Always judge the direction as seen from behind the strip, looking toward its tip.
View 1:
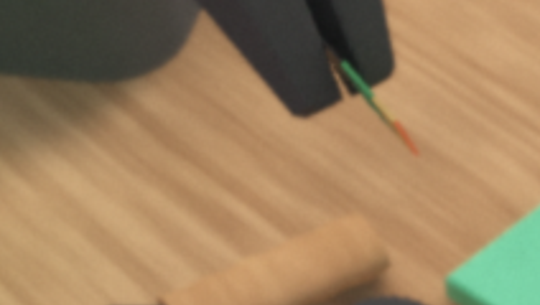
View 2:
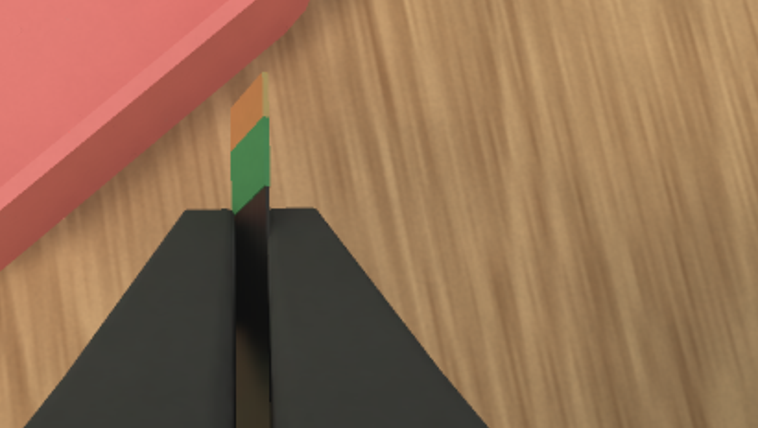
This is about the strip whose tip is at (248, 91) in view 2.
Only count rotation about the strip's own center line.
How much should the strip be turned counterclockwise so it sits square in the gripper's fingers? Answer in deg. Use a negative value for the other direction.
22
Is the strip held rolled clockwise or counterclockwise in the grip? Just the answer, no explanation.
Clockwise
